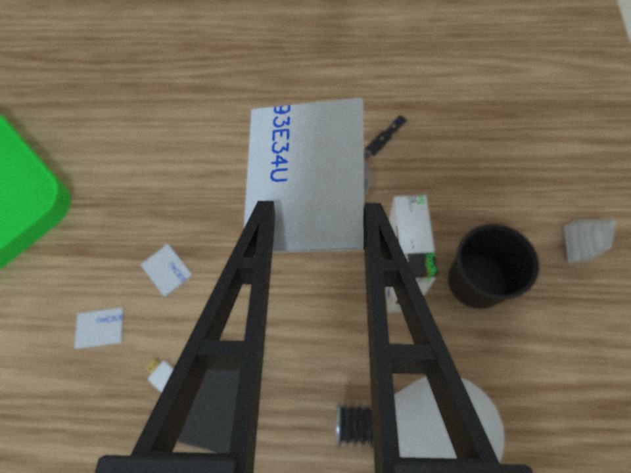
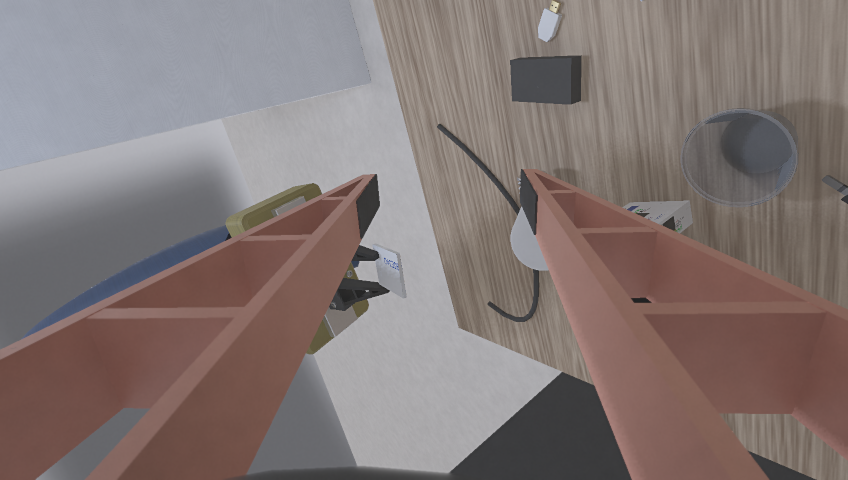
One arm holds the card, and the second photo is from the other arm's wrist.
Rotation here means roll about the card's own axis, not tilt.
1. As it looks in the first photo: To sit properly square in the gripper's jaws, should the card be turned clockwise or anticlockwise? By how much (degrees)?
Clockwise, 12°
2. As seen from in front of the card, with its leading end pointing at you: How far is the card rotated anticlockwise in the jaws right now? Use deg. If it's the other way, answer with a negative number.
-12
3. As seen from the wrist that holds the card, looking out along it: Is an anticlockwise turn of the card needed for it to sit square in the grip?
No
